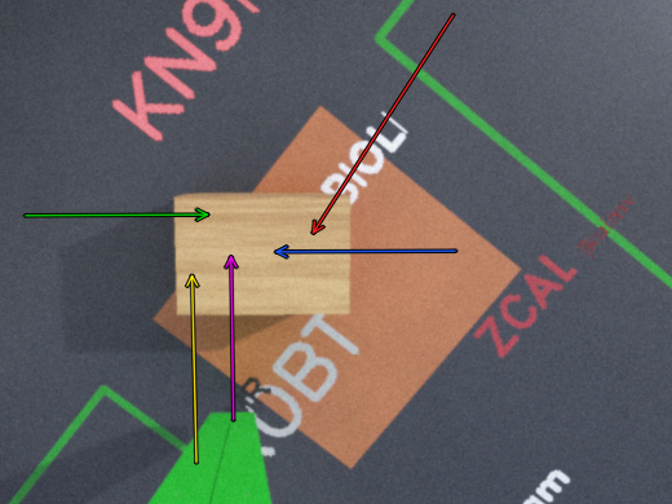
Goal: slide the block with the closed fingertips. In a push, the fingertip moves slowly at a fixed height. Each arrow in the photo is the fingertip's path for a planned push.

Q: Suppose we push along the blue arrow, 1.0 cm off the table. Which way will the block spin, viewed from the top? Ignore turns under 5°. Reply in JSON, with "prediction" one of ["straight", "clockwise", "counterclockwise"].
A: {"prediction": "straight"}
